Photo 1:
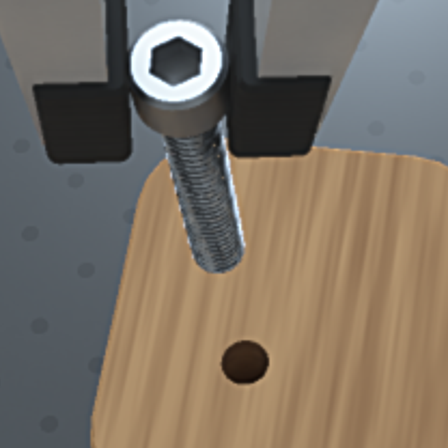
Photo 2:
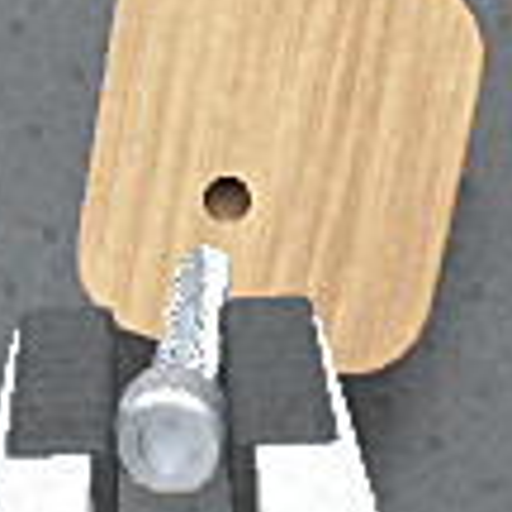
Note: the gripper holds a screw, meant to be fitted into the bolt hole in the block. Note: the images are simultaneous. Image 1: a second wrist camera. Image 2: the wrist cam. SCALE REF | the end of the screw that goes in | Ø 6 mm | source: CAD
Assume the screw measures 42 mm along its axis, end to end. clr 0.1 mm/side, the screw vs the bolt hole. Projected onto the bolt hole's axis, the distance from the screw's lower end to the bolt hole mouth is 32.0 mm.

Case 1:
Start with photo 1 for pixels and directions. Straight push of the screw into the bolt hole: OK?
No. Tilt the screw's back end 3 degrees away from the camera, pivoting on its tip. Then guide it straight in.
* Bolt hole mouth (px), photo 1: (245, 362)
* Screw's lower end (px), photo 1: (218, 251)
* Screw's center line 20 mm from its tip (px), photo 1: (200, 171)
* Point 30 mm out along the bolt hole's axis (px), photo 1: (220, 259)
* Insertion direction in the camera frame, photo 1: [0.08, 0.45, 0.89]
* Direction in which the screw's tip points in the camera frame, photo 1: [0.07, 0.40, 0.91]
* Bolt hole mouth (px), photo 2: (227, 200)
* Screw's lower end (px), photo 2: (205, 271)
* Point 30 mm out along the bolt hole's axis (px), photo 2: (207, 266)
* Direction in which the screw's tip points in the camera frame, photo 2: [0.16, -0.28, 0.95]
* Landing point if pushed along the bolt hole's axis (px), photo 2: (227, 199)
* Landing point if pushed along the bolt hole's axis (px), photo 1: (245, 362)
